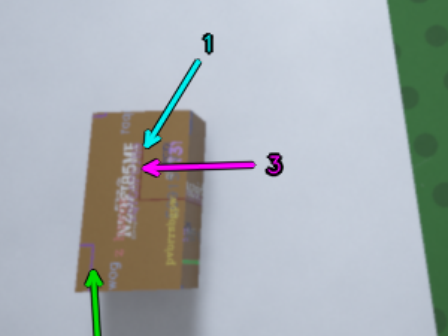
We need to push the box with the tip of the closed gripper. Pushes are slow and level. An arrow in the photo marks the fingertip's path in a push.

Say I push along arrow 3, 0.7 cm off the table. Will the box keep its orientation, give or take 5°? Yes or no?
No
